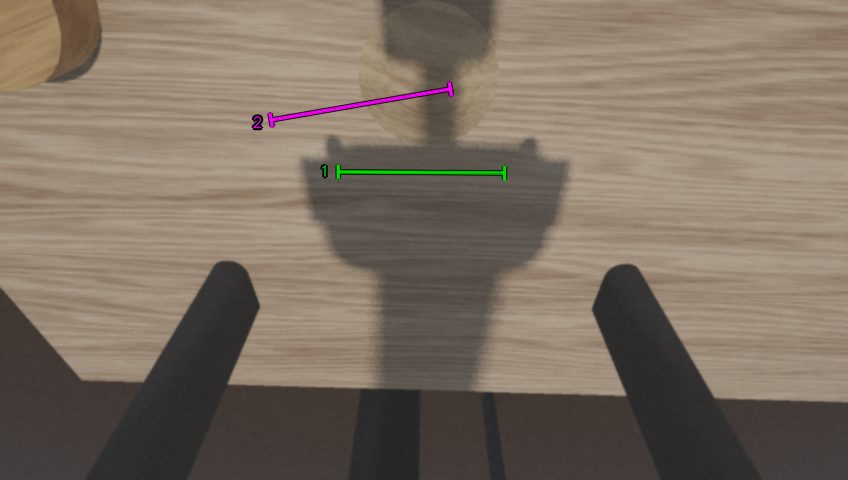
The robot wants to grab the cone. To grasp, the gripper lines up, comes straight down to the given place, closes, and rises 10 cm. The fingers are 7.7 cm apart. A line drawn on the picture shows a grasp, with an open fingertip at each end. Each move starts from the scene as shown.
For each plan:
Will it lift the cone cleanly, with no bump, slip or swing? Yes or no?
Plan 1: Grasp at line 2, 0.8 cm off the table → No
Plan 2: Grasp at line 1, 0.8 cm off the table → No
